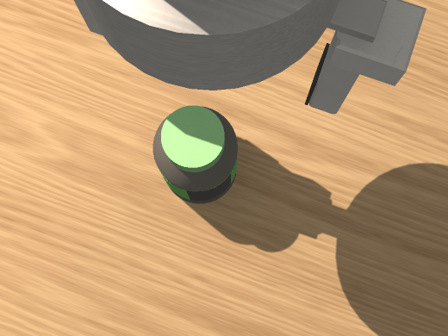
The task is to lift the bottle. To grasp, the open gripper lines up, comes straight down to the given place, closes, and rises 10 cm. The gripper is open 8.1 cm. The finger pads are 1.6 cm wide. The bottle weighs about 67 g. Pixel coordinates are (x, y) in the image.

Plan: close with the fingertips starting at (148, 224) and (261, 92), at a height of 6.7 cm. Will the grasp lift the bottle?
Yes.
